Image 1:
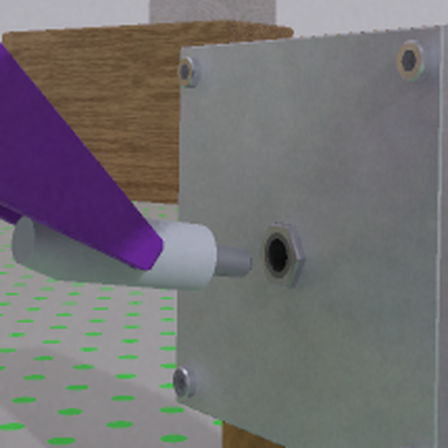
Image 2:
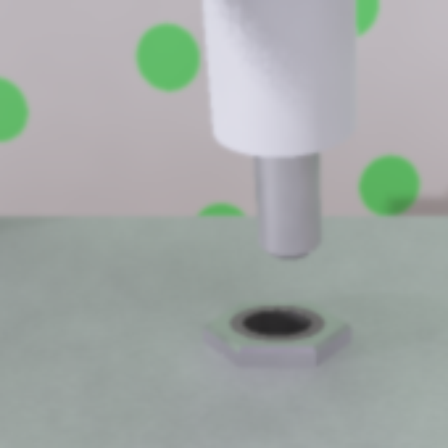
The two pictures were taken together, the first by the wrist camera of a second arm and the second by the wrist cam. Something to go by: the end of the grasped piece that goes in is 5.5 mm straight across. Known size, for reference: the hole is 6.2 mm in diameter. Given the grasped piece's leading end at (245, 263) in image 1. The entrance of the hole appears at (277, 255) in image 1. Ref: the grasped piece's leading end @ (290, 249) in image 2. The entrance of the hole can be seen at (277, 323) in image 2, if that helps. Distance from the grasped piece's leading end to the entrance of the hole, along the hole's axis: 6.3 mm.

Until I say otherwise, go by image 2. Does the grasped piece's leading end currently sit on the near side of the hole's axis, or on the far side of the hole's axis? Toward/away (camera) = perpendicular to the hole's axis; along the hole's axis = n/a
far side
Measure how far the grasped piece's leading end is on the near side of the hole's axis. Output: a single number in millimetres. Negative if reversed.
-1.2
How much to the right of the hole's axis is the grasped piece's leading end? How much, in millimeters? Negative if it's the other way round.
+1.2
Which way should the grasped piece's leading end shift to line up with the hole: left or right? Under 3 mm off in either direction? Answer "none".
none
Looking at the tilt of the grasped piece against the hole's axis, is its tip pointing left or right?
right
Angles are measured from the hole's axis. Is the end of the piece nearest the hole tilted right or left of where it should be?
right
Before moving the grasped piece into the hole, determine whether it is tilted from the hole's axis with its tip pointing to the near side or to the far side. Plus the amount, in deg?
far side, 9°
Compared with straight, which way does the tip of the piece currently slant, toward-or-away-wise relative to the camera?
Away from the camera
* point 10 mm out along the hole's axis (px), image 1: (232, 258)
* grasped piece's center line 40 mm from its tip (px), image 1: (49, 242)
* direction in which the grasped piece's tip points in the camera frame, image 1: [0.76, 0.16, 0.63]
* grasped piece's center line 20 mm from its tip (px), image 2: (279, 12)
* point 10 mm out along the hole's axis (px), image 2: (277, 211)
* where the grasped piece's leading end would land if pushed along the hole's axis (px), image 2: (290, 318)
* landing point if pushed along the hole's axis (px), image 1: (273, 261)
